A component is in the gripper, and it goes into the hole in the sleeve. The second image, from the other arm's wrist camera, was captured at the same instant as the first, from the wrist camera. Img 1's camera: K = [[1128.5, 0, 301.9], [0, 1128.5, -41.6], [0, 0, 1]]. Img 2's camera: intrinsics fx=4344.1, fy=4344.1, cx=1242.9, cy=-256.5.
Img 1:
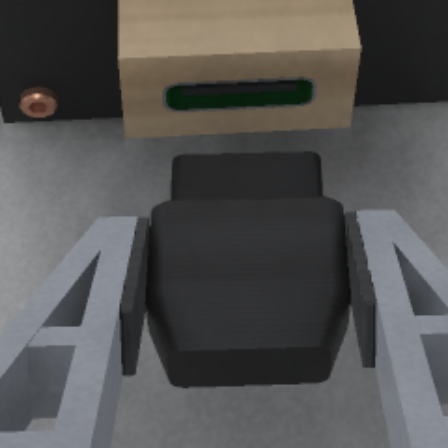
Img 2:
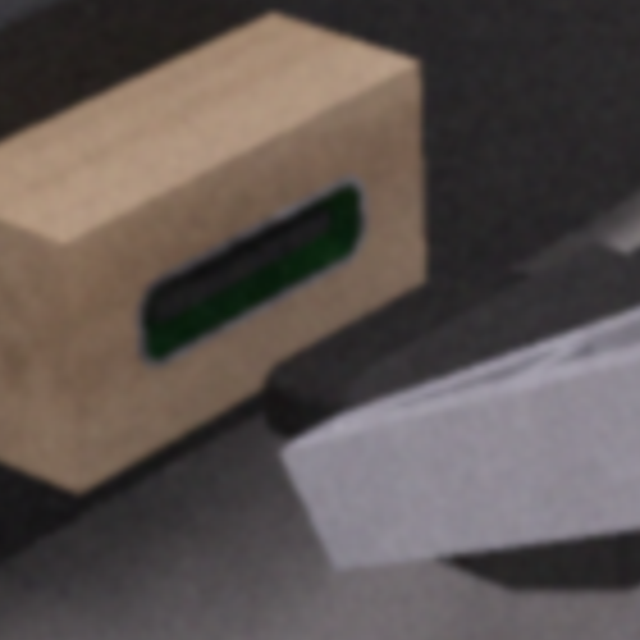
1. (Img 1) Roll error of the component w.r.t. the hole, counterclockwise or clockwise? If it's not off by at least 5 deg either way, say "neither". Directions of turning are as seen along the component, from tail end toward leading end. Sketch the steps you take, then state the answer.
Across its leading end, its midline runs from (172, 164) to (320, 161)
Matched to the hole, that would run from (172, 163) to (320, 162)
So it's rolled about 2° counterclockwise
Final answer: neither
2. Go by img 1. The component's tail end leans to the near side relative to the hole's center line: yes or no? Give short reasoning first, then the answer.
Leading end at (246, 163)
20 mm back along its center line: (248, 313)
If it were straight, that would be at (259, 317)
The difference has a component of 3.8 px to the near side
At about 4.5 px/mm, that's 3.8 / 4.5 = 0.8 mm
Its tail end leans asin(0.8 / 20) = 2° that way, so its leading end points to the far side
Final answer: yes
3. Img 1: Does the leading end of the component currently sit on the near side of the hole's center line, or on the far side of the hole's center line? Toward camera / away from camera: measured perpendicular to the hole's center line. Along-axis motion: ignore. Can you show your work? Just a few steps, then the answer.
Img 1: leading end at (246, 163), hole at (240, 94)
Img 2: leading end at (374, 341), hole at (255, 270)
Let g be the gap along the axis, d the offset away from img 1's camera, and s the offset to the right in img 1
s ≈ 0.1 mm
In img 1 it looks 8.2 mm out along the axis: 0.79 g + 0.62 d = 8.2
In img 2 it looks 1.5 mm across the axis (down is positive): 0.77 d - 0.64 s = 1.5
Solving: g = 8.8 mm, d = 2.0 mm
Final answer: far side
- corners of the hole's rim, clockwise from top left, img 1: (165, 85), (313, 78), (311, 103), (166, 110)
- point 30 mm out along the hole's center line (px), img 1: (258, 317)
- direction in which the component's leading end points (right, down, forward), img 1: [-0.05, -0.68, 0.74]
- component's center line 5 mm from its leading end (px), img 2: (437, 365)
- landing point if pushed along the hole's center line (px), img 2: (259, 298)
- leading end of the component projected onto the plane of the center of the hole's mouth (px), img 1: (241, 104)
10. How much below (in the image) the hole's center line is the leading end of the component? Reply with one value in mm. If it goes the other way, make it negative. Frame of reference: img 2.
1.5
